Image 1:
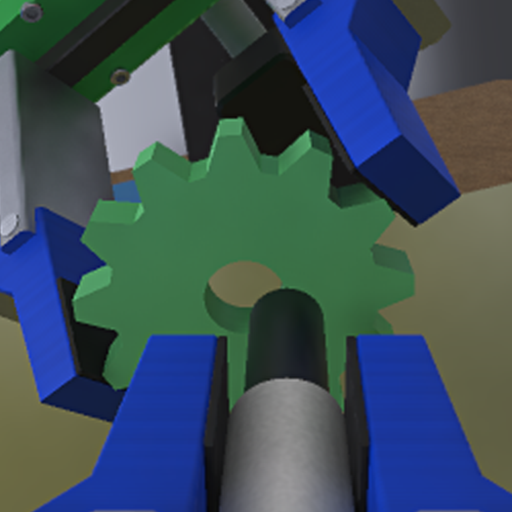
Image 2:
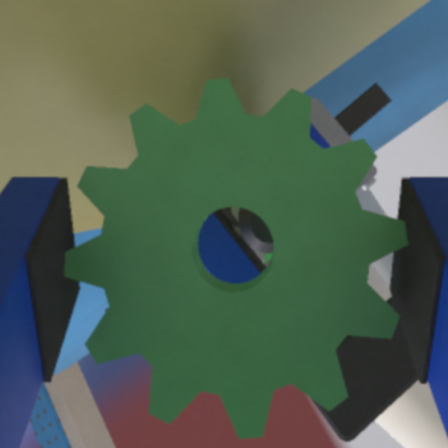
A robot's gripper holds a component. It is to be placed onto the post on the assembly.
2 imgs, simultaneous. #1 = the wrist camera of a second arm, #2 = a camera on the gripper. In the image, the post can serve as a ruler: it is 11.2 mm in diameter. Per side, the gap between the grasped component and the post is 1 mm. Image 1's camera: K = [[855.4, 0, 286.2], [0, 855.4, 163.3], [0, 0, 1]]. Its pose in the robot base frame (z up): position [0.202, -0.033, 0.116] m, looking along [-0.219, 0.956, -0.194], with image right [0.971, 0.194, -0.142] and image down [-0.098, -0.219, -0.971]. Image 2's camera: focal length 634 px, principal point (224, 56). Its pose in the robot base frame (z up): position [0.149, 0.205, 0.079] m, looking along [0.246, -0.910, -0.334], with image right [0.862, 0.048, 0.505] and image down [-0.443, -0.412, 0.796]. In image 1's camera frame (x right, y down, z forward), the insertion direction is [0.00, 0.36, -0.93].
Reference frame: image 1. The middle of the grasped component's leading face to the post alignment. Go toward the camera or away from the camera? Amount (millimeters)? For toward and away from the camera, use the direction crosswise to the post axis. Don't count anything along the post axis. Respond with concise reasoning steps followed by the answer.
Leading end at (244, 297), post at (286, 314)
Gap along the axis ≈ 7.9 mm
Pushed straight on, it lands at (242, 324)
Its miss has a component of 12.0 px away from the camera
Scale that way ≈ 5.72 px/mm
Offset = 12.0 / 5.72 = 2.1 mm
So: 2.1 mm toward

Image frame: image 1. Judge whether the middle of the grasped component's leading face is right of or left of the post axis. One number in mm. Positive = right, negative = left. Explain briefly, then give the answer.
Leading end at (244, 297), post at (286, 314)
Gap along the axis ≈ 7.9 mm
Pushed straight on, it lands at (242, 324)
Its miss has a component of 43.7 px left
Scale that way ≈ 6.59 px/mm
Offset = 43.7 / 6.59 = 6.6 mm
So: -6.6

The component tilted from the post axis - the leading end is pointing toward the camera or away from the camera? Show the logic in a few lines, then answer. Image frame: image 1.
Leading end at (244, 297)
10 mm back along its center line: (245, 270)
If it were straight, that would be at (247, 268)
The difference has a component of 1.6 px away from the camera
At about 5.18 px/mm, that's 1.6 / 5.18 = 0.3 mm
Its rear end leans asin(0.3 / 10) = 2° that way, so its leading end points toward the camera
So: Toward

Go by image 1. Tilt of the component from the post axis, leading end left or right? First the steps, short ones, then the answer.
Leading end at (244, 297)
10 mm back along its center line: (245, 270)
If it were straight, that would be at (247, 268)
The difference has a component of 1.9 px left
At about 5.83 px/mm, that's 1.9 / 5.83 = 0.3 mm
Its rear end leans asin(0.3 / 10) = 2° that way, so its leading end points right
So: Right
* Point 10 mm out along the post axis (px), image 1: (286, 281)
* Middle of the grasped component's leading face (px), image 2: (235, 243)
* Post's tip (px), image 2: (269, 223)
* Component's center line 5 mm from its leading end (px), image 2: (234, 246)
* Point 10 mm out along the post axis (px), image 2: (272, 227)
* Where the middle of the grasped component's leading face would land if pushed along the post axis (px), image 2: (235, 239)

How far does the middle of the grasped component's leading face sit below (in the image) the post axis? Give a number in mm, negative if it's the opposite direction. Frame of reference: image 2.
2.9
